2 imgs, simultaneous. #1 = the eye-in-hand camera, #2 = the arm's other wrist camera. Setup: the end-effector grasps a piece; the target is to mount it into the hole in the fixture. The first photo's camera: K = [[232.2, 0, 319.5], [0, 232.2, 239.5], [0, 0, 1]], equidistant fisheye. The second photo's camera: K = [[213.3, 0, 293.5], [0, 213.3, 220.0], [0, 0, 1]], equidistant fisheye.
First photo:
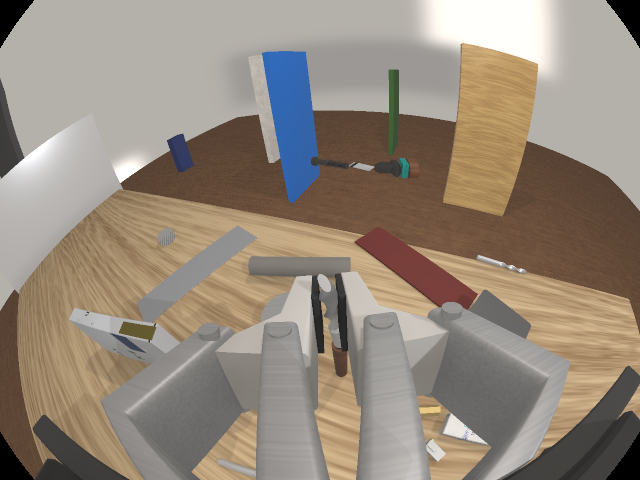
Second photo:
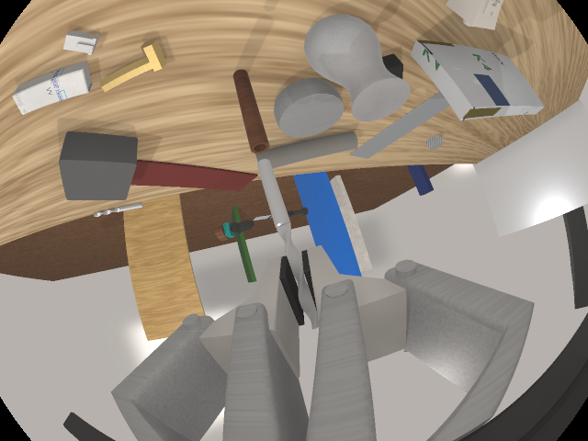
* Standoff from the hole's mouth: 9.8 mm
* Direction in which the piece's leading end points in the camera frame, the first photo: [0.13, 0.61, 0.78]
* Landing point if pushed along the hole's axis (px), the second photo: (258, 144)
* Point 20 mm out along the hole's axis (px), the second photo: (270, 185)
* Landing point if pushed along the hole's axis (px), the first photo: (340, 349)
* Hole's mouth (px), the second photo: (260, 147)
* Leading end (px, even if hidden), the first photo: (339, 342)

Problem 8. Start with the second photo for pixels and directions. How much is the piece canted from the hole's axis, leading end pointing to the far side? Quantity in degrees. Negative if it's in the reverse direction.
10.0

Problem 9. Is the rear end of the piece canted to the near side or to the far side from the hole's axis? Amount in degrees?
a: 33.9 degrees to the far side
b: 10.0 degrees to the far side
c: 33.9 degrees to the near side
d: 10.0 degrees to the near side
d
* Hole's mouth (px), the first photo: (339, 344)
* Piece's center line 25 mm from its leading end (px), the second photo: (278, 212)
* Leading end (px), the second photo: (263, 162)
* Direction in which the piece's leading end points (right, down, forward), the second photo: [-0.30, -0.88, 0.36]

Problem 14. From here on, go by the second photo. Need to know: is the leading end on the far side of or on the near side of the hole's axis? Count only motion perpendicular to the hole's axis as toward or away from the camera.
Near side

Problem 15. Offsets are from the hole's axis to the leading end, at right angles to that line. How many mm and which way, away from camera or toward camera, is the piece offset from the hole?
3.2 mm toward the camera.
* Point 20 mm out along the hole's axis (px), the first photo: (338, 329)
